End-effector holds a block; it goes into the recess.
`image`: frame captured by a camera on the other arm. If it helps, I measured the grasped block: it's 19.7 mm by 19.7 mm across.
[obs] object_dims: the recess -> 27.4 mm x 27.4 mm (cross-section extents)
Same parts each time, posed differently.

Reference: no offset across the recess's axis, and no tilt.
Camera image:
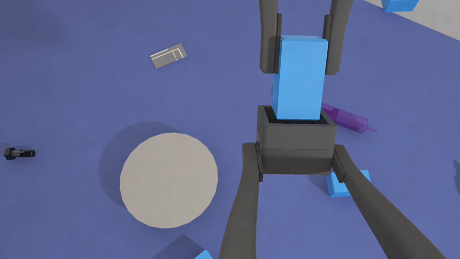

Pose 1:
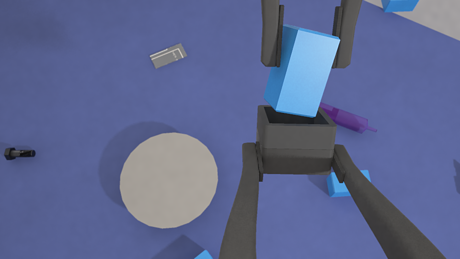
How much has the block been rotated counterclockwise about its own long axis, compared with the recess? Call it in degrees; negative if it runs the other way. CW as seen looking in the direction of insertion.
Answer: 11
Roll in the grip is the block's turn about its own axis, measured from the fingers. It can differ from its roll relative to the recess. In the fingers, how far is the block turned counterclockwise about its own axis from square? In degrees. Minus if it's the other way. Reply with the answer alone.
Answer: 11
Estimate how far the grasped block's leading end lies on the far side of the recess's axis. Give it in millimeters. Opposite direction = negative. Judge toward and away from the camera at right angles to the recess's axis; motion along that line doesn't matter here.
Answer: -4.2
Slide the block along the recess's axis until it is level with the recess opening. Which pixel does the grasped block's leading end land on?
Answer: [287, 116]
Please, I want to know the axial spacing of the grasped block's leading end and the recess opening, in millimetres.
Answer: 4.2 mm
